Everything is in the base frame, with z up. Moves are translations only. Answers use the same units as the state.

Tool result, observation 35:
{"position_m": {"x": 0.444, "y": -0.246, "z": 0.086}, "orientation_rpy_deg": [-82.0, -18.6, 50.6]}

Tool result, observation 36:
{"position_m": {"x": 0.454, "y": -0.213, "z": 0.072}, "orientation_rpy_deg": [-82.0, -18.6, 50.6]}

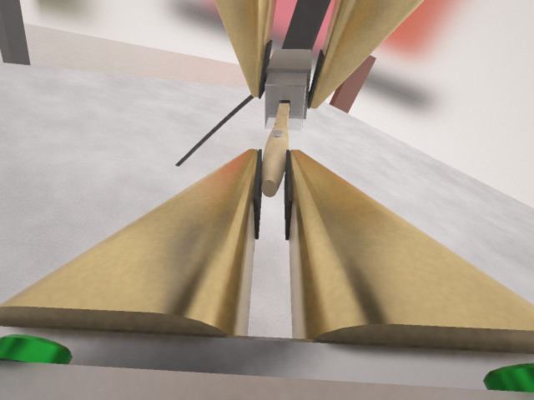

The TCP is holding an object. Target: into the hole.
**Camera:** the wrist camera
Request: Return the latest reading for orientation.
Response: [-82.0, -18.6, 50.6]

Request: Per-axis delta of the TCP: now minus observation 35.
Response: {"x": 0.010, "y": 0.033, "z": -0.014}
